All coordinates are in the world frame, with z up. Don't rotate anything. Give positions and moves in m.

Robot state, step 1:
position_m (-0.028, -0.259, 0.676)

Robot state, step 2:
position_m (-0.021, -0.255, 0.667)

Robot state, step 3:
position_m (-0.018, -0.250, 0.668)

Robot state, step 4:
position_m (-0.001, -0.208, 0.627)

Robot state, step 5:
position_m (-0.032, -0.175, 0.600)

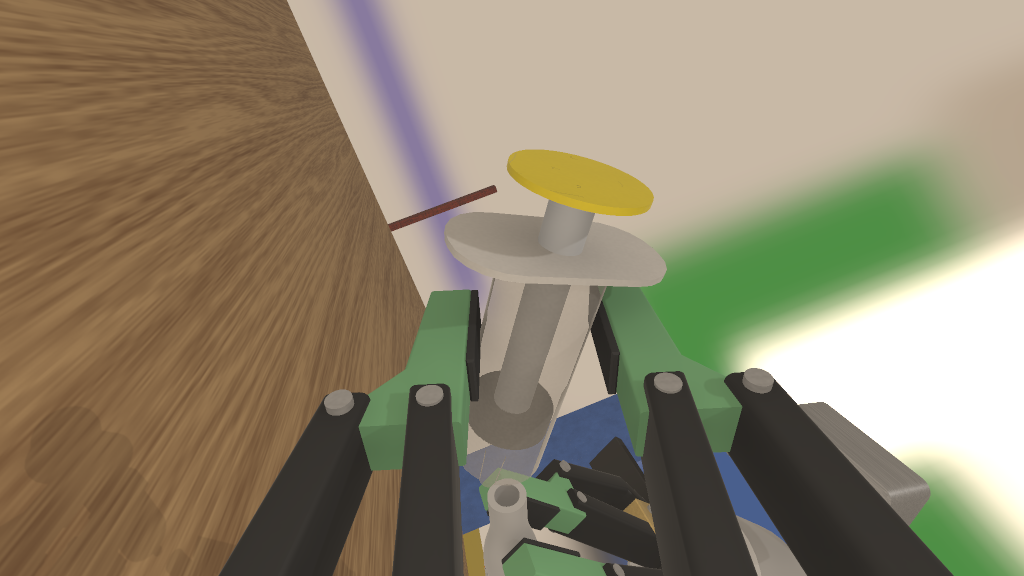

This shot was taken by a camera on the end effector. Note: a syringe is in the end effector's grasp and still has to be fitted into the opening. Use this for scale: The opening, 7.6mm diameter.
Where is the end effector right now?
(-0.032, -0.175, 0.600)

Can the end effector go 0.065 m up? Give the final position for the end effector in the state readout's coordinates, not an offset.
(-0.032, -0.175, 0.665)

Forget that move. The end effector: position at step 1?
(-0.028, -0.259, 0.676)
